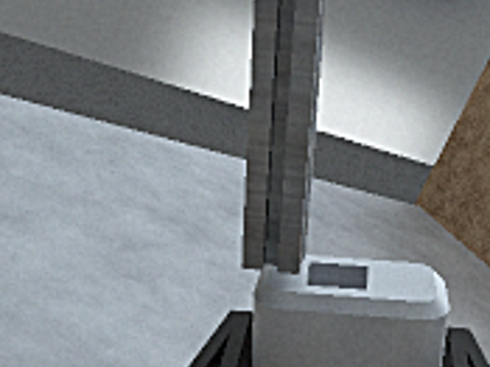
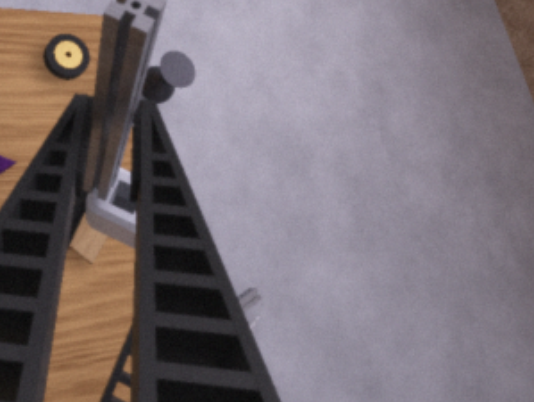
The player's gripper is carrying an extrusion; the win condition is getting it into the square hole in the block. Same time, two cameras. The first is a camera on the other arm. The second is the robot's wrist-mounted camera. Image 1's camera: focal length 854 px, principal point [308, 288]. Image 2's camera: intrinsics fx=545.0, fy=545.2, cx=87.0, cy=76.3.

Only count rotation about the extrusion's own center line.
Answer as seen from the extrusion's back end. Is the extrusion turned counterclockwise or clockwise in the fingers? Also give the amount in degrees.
22° clockwise
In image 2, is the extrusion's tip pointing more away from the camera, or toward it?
away
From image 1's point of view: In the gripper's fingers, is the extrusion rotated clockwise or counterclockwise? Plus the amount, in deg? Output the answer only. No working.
22° clockwise
